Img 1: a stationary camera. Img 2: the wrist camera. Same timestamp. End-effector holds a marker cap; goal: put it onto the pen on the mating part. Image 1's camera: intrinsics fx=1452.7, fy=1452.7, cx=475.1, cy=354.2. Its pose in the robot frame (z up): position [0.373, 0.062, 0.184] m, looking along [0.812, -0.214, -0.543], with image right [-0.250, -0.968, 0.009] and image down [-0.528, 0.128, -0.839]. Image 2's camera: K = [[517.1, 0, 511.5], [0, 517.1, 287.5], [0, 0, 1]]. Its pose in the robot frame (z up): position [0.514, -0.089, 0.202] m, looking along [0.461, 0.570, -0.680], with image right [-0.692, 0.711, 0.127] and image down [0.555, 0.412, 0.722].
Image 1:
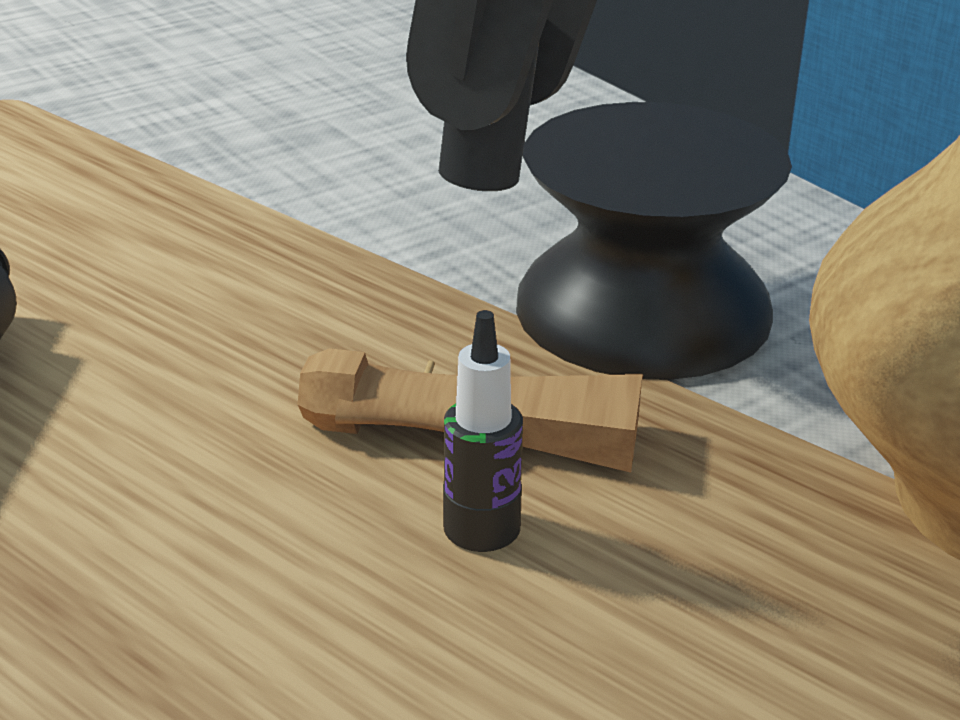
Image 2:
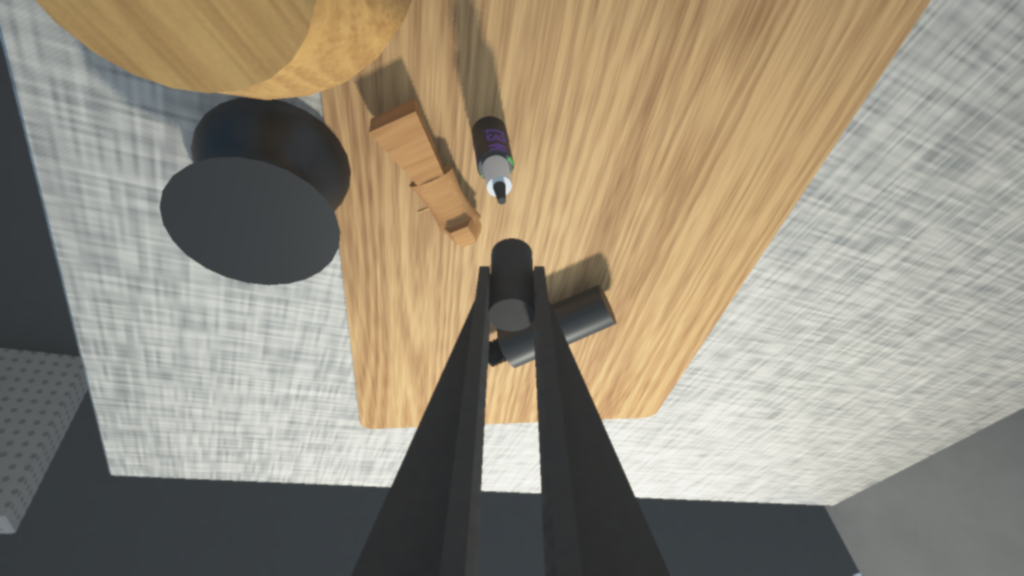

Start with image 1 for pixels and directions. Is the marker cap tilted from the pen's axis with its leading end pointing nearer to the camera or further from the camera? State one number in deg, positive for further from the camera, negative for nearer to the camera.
-5

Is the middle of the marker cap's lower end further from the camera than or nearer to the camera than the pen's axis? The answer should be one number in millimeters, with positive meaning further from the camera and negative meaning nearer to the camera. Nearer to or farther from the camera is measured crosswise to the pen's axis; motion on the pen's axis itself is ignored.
0.6

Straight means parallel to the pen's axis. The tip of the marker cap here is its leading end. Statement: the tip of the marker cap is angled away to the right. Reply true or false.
false

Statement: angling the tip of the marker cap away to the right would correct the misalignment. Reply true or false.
true

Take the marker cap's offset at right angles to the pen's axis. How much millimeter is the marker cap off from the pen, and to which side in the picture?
1.4 mm to the left

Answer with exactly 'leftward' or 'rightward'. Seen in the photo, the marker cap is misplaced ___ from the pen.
leftward
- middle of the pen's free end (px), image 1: (485, 314)
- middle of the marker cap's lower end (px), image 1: (478, 176)
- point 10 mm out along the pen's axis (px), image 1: (485, 265)
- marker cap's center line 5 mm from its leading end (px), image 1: (482, 148)
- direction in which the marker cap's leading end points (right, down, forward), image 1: [-0.12, 0.87, 0.47]
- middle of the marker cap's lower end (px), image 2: (511, 253)
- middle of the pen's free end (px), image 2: (502, 201)
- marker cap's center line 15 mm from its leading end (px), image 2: (511, 284)
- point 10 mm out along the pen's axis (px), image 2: (505, 218)
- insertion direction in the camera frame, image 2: [-0.13, -0.72, 0.68]
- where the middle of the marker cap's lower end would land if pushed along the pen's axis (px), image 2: (502, 204)
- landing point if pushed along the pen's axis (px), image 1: (477, 312)

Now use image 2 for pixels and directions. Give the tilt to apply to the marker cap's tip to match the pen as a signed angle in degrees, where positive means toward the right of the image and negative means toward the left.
-7°

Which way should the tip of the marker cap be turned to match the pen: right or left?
Left

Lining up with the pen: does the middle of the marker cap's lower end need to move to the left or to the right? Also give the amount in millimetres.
0.0 mm
